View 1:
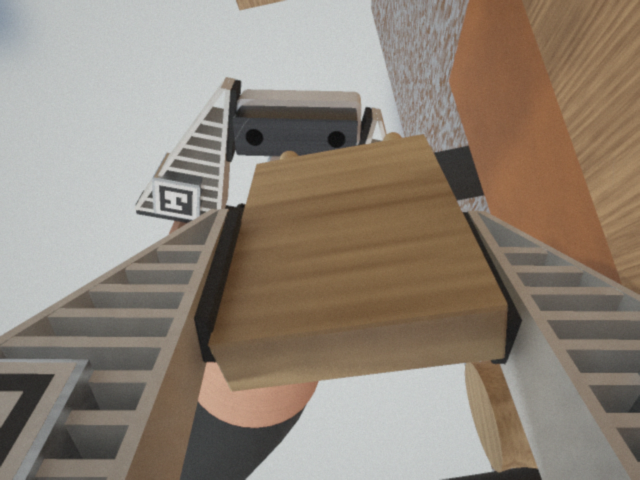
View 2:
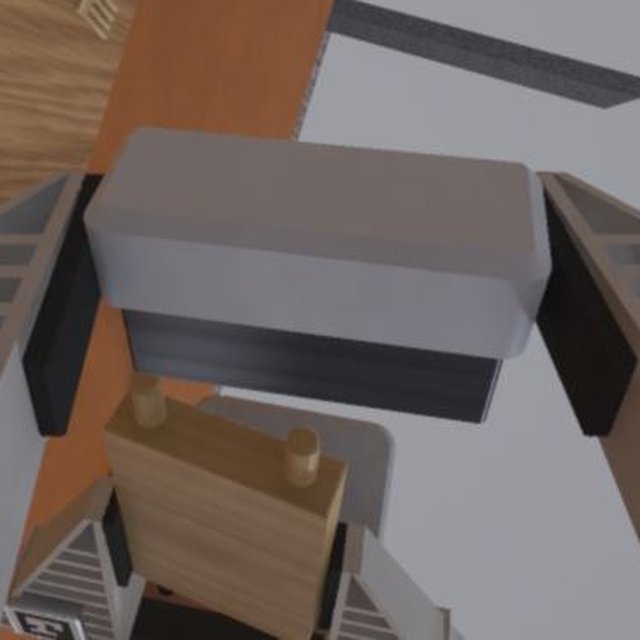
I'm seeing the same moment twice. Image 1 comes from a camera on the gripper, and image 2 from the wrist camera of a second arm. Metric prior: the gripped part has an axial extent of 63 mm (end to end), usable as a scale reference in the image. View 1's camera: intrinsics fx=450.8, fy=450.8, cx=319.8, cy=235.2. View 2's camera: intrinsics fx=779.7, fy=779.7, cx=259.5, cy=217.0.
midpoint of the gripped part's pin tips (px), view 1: [340, 149]
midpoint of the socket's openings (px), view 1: [295, 138]
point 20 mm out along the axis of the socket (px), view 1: [288, 168]
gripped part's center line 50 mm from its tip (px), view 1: [352, 285]
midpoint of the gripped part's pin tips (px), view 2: [222, 408]
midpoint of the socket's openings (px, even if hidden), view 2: [310, 351]
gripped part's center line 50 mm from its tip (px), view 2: [226, 559]
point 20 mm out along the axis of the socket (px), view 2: [307, 450]
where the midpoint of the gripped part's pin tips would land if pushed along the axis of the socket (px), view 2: [210, 277]
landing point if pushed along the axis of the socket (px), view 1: [341, 110]
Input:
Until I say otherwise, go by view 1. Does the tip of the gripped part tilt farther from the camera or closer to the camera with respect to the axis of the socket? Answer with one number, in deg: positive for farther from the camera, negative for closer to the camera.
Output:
+1
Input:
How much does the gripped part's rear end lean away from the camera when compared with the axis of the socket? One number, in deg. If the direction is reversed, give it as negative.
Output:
-1
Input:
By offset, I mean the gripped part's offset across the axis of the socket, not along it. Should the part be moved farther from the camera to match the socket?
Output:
Yes
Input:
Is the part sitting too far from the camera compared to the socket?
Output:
No
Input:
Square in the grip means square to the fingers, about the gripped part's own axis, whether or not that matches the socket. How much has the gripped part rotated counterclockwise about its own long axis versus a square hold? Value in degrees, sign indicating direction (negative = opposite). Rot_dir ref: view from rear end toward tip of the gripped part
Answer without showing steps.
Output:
+11
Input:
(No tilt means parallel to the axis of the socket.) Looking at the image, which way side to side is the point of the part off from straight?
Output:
Left
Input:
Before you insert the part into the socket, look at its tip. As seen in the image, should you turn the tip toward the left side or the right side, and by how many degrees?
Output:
The right side, 2 degrees
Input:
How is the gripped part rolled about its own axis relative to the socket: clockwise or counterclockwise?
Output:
counterclockwise
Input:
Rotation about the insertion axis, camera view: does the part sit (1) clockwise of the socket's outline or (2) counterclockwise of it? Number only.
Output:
2
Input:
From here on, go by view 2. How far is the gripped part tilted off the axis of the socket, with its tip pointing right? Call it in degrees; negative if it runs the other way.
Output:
+2
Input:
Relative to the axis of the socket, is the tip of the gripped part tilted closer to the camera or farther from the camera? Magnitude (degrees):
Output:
closer, 1°
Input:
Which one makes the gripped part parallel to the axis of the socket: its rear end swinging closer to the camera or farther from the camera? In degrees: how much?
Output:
closer, 1°
